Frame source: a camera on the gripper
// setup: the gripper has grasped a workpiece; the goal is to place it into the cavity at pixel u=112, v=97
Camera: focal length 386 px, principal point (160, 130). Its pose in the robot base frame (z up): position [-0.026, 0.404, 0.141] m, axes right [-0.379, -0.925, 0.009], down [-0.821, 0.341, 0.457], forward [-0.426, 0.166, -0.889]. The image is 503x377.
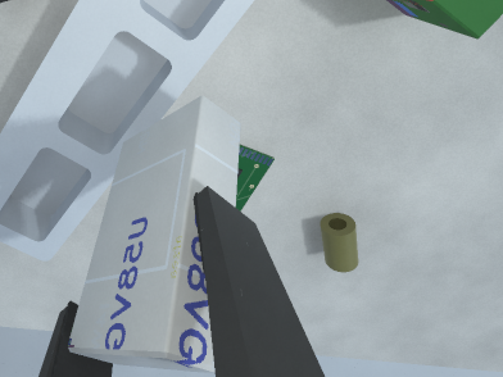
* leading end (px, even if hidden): (177, 132)
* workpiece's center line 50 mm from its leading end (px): (147, 300)
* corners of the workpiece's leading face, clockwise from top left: (126, 141), (202, 95), (237, 121), (158, 160)
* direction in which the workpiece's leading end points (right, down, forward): [0.17, -0.80, 0.58]
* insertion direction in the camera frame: [-0.01, -0.46, 0.89]
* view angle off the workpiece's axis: 54°
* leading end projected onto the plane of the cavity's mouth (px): (175, 111)
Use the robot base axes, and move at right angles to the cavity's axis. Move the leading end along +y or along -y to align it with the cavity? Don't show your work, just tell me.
+y
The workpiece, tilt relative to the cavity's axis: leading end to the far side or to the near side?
near side
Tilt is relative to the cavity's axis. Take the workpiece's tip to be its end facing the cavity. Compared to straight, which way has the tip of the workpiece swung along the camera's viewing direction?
Toward the camera
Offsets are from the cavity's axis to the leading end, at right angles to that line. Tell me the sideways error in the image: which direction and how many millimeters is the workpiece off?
Right, 21.9 mm
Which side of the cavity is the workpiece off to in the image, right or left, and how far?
Right, 21.9 mm
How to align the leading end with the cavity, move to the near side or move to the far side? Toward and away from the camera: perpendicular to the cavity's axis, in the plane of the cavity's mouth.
near side
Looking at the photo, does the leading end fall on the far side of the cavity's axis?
yes
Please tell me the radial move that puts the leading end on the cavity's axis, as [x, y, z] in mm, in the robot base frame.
[12.9, 18.0, 0.0]
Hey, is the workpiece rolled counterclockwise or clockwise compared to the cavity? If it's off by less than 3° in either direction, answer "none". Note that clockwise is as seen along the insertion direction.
clockwise
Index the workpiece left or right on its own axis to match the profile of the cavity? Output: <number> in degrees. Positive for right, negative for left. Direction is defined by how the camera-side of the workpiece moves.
-7
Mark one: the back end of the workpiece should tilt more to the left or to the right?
right
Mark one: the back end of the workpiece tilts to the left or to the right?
left
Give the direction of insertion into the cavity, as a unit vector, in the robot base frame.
[0.00, 0.00, -1.00]
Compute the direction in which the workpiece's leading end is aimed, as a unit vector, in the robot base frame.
[0.35, -0.33, -0.88]
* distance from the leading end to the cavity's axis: 22.1 mm
